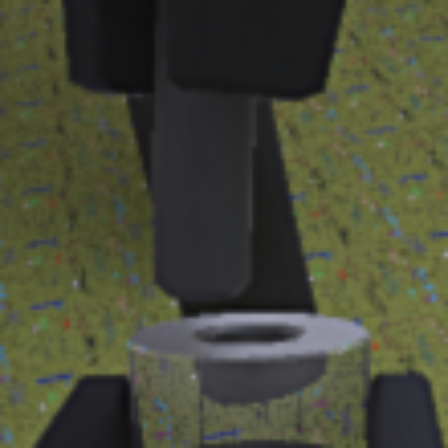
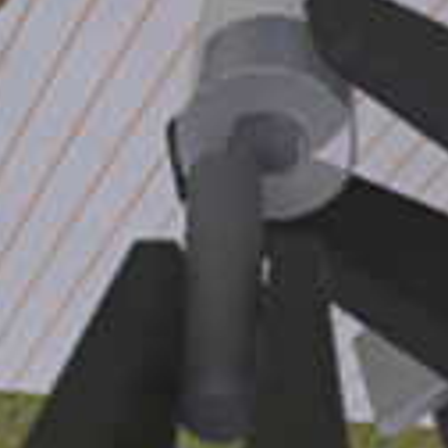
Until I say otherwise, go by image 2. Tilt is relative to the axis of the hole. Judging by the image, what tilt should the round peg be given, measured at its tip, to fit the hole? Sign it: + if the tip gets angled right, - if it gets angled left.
4.1°
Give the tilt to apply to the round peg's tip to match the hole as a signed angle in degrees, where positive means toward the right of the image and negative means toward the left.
+4.1°
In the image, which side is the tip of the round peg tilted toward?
Left
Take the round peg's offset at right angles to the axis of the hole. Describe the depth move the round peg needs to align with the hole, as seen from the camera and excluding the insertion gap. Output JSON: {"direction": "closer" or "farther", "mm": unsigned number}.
{"direction": "closer", "mm": 2.6}
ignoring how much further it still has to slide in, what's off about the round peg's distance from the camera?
it's too far
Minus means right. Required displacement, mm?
-5.0 mm
